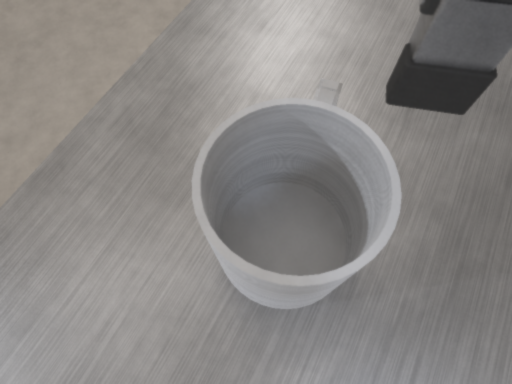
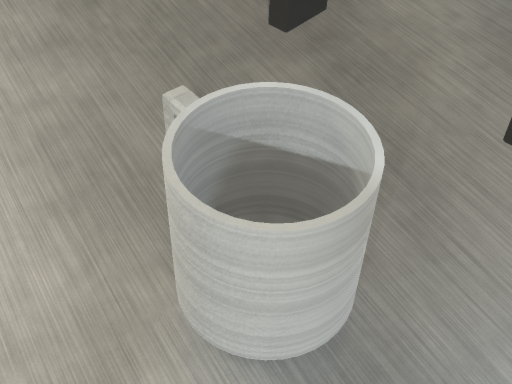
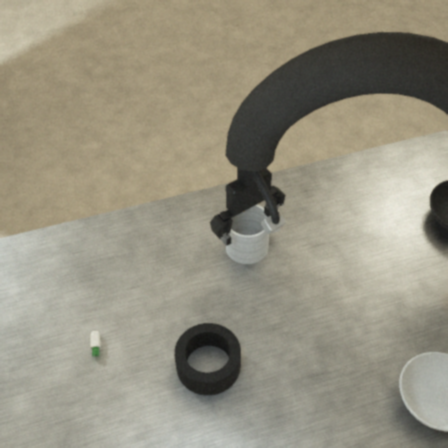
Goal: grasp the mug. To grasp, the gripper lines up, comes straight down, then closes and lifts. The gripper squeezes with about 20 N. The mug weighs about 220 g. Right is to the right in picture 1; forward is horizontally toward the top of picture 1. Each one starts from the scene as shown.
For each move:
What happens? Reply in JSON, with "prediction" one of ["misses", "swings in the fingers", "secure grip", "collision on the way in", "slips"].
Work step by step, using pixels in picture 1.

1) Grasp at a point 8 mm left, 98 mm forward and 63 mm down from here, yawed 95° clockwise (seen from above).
Open fingertips: [251, 90] and [405, 122]
Their height above the table: 52 mm
Way in: clear.
The fingers overlap it by 20 mm from their tips.
Width at the pads: 12 mm
Once gripped, the pads press on it head-on.
Weight: about 220 g
Center of mass: [290, 211], 58 mm horizontally from the middle of where it's gripped
The pads can hold that.
Answer: {"prediction": "secure grip"}

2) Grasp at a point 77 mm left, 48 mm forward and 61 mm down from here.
Open fingertips: [171, 270] and [219, 114]
Their height above the table: 54 mm
Way in: clear.
The fingers overlap it by 30 mm from their tips.
They meet a corner or a slope.
That's too steep for friction to hold.
Answer: {"prediction": "slips"}
